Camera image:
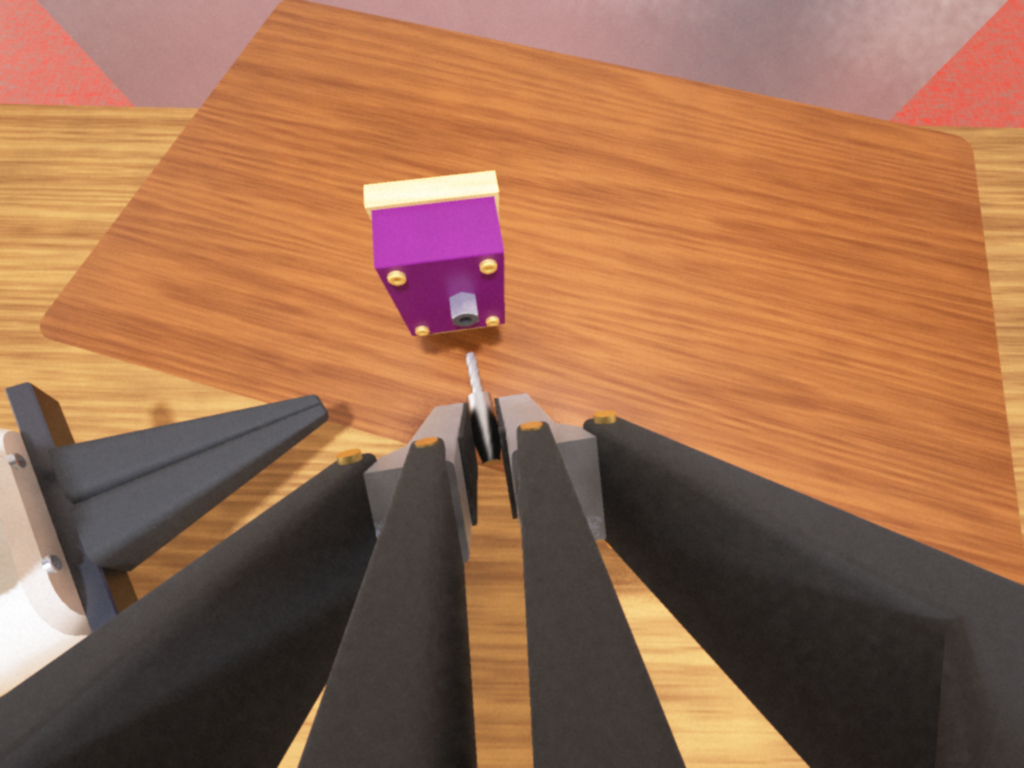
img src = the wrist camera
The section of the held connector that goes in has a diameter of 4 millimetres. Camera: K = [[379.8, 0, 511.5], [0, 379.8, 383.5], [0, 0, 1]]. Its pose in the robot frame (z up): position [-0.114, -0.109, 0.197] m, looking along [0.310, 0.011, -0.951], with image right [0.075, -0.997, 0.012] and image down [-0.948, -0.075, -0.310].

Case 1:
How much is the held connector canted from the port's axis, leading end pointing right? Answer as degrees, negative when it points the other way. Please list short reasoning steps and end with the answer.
Leading end at (470, 354)
30 mm back along its center line: (485, 429)
If it were straight, that would be at (481, 436)
The difference has a component of 4.8 px right
At about 3.04 px/mm, that's 4.8 / 3.04 = 1.6 mm
Its back end leans asin(1.6 / 30) = 3° that way, so its leading end points left
Answer: -3
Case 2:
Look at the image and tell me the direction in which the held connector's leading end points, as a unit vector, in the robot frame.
[0.94, 0.28, -0.20]
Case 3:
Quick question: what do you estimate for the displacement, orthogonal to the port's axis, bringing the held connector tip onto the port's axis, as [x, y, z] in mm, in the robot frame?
[0.0, 0.0, 0.0]
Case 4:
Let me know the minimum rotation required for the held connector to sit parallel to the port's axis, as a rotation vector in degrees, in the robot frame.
[3, -11, -4]
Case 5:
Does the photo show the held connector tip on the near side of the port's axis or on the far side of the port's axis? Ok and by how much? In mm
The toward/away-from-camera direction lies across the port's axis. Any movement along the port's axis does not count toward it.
0.0 mm
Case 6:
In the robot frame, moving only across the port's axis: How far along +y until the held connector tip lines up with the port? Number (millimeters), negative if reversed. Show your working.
Move right ≈ 0.0 mm, along [0.23, -0.97, -0.04]
Move to the far side ≈ 0.0 mm, along [-0.01, 0.04, -1.00]
y: 0.0 × -0.97 + 0.0 × 0.04 = 0.0 mm
Answer: 0.0
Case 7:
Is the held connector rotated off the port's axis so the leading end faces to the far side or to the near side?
far side
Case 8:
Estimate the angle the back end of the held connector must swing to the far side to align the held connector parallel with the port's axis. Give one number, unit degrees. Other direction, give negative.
12
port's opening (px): (465, 320)
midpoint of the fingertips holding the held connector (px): (485, 432)
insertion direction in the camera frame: [-0.16, -0.94, 0.30]
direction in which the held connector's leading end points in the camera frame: [-0.22, -0.85, 0.48]
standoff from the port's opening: 14.0 mm
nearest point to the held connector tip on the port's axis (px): (470, 354)
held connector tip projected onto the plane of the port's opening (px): (465, 320)
